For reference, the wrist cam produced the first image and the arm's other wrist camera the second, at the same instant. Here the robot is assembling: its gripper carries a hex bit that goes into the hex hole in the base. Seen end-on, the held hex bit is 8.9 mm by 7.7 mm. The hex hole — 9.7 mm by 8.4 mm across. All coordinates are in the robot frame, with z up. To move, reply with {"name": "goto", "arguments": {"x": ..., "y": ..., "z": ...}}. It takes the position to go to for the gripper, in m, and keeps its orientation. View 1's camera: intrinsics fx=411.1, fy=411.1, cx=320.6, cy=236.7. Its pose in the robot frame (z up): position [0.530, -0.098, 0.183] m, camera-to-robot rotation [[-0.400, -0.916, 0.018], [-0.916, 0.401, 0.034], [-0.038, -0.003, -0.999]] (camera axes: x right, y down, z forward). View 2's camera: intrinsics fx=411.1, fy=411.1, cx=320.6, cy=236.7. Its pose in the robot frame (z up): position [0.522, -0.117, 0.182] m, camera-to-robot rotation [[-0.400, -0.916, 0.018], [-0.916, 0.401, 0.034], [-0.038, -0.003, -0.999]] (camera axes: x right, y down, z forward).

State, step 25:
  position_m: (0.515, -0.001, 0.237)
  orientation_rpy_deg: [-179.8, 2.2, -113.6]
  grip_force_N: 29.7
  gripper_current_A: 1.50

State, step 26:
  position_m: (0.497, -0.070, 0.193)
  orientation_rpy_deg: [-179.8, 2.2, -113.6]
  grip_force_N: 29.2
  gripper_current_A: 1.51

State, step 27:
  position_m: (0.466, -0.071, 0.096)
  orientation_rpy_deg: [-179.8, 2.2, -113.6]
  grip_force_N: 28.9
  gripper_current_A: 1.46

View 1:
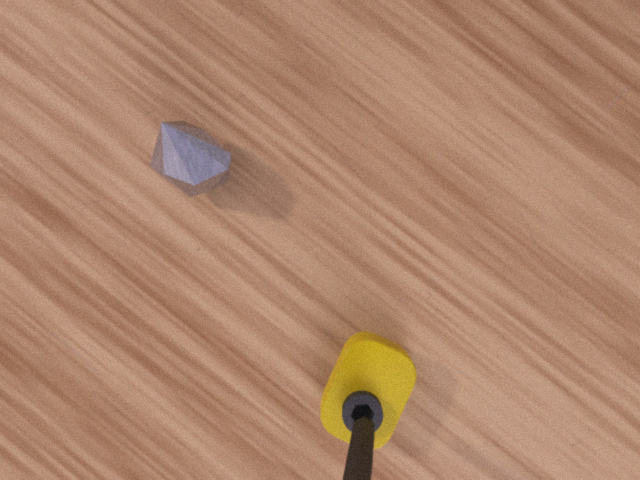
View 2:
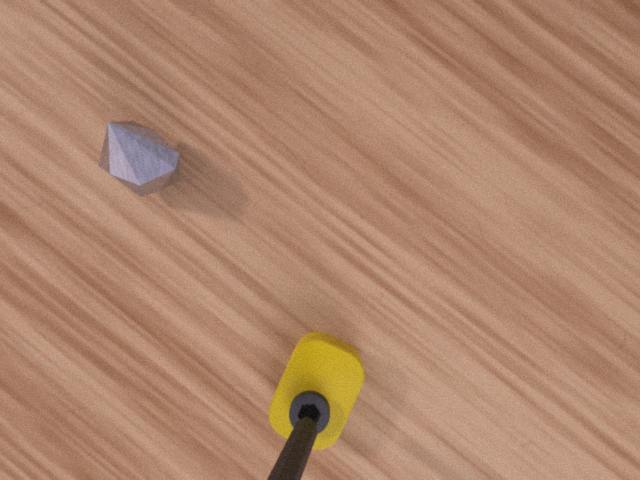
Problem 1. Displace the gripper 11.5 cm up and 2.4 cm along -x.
{"name": "goto", "arguments": {"x": 0.442, "y": -0.071, "z": 0.211}}
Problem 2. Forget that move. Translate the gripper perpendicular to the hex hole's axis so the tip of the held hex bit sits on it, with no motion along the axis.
{"name": "goto", "arguments": {"x": 0.466, "y": -0.071, "z": 0.096}}
